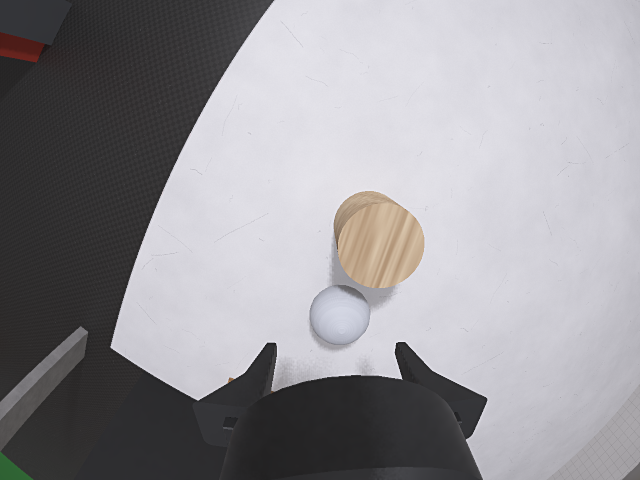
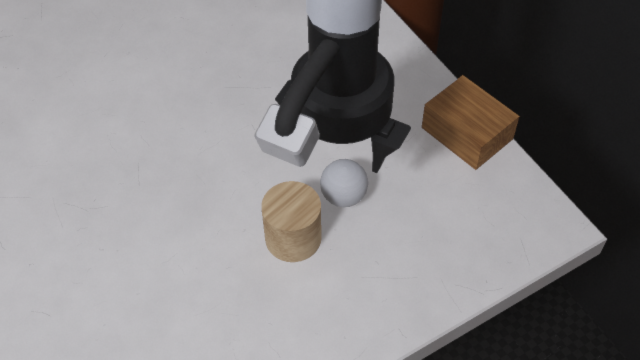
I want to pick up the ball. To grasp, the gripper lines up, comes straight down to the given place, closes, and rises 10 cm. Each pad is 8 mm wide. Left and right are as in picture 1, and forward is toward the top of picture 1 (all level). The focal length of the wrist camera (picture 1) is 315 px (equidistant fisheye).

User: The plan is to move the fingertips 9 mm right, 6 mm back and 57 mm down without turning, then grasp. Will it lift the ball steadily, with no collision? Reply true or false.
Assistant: false
